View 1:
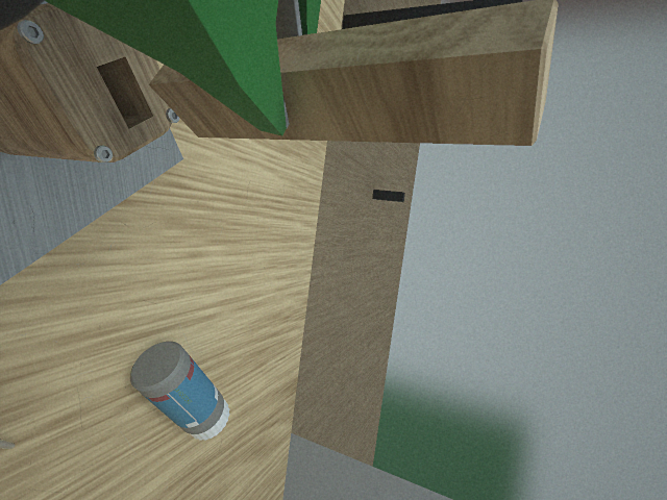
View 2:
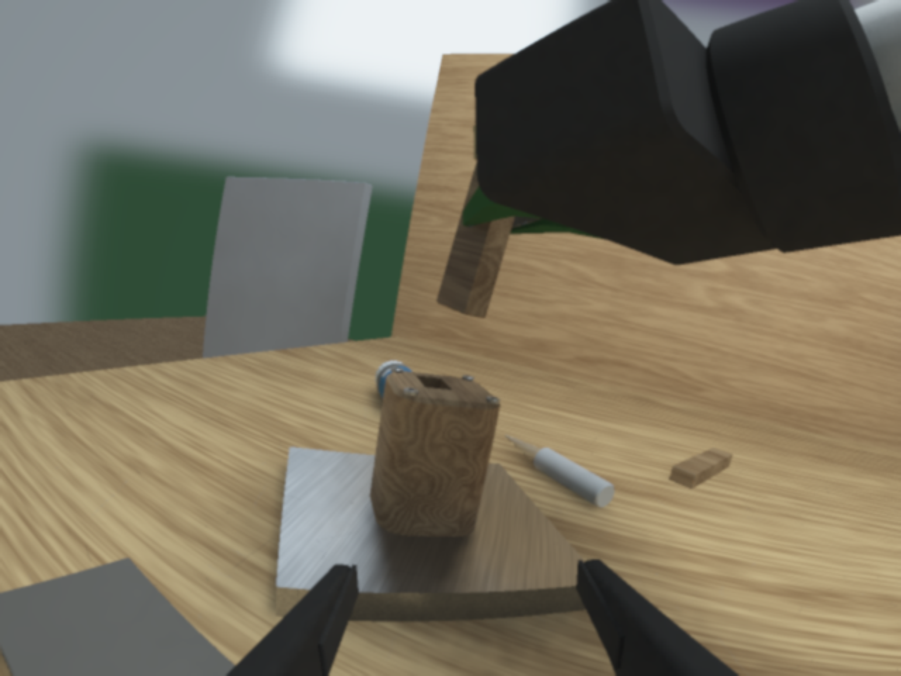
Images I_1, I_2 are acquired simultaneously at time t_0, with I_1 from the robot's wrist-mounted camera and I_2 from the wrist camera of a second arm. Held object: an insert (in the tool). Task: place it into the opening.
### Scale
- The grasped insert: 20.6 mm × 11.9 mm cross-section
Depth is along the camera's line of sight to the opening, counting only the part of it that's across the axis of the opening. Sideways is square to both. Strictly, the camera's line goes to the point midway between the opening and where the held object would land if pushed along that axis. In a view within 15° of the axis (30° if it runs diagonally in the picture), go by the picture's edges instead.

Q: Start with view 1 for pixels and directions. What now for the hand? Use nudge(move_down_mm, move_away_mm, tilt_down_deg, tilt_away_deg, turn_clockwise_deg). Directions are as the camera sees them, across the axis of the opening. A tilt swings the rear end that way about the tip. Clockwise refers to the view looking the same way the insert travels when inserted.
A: nudge(-2.0, 6.0, 1, 6, 23)
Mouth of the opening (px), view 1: (127, 93)
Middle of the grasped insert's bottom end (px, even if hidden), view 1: (183, 98)
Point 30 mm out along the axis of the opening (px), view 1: (190, 91)
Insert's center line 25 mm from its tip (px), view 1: (242, 95)
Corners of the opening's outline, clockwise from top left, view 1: (96, 66), (125, 56), (153, 116), (128, 129)
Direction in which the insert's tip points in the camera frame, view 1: [-0.85, -0.17, 0.49]
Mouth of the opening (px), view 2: (433, 382)
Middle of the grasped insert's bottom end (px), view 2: (459, 310)
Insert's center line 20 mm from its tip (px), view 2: (472, 266)
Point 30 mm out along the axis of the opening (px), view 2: (444, 315)
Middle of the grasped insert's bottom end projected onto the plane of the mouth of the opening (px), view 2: (447, 384)
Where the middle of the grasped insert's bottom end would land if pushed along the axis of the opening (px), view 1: (113, 100)
